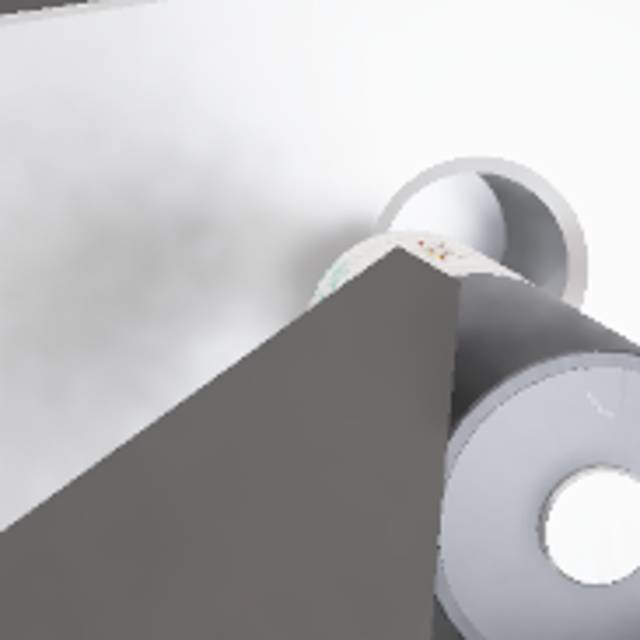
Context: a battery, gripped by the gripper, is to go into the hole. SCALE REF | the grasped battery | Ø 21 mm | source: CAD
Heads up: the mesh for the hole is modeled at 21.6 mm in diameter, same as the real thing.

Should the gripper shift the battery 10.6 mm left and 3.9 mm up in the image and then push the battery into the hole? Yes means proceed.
No. That move goes the wrong way. Move the battery 10.6 mm right and 3.9 mm up in the image. Then guide it straight in.
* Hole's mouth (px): (480, 269)
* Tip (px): (410, 332)
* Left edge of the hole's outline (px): (384, 273)
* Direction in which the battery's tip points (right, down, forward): [-0.32, -0.20, 0.93]
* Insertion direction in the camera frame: [-0.32, -0.20, 0.93]
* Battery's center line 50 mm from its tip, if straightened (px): (521, 445)
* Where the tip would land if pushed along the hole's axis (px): (387, 308)
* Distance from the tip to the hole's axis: 11.3 mm
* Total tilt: 0 degrees
